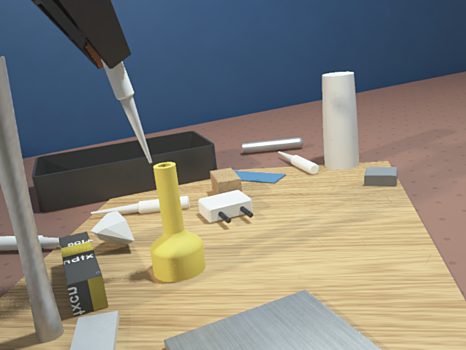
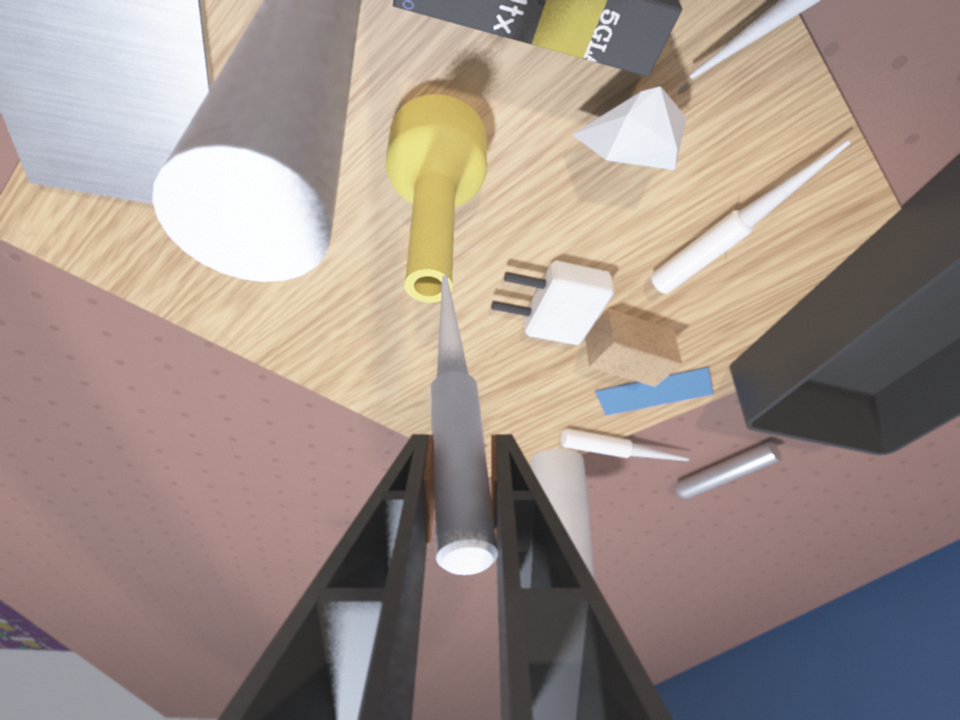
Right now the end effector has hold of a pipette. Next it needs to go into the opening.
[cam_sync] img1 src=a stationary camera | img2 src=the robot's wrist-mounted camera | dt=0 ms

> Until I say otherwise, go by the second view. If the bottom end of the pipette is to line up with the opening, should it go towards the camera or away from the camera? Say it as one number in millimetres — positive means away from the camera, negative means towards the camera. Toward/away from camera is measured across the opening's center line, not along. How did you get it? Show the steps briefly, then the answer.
The second view: leading end at (444, 277), opening at (428, 286)
The first view: leading end at (150, 162), opening at (164, 165)
Let g be the gap along the axis, d the offset away from the second view's camera, and s the offset to the right in the second view
s ≈ 4.5 mm
In the second view it looks -2.9 mm out along the axis: 0.73 g + 0.69 d - 0.01 s = -2.9
In the first view it looks -8.1 mm across the axis (right is positive): 0.92 d - 0.38 s = -8.1
Solving: g = 2.7 mm, d = -6.9 mm
Answer: 6.9

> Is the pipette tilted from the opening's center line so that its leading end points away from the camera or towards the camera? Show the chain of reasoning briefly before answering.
If it were straight, the pipette would be seen about 46° from end-on
It's seen about 35° from end-on
Its back end leans 46 - 35 = 11° towards the camera, so its leading end points away from the camera
Answer: away
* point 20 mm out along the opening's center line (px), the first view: (159, 134)
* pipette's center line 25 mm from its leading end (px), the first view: (136, 125)
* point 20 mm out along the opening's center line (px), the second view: (424, 340)
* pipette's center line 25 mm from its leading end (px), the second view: (449, 335)
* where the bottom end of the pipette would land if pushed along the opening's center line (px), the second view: (445, 270)
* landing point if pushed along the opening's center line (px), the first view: (151, 166)
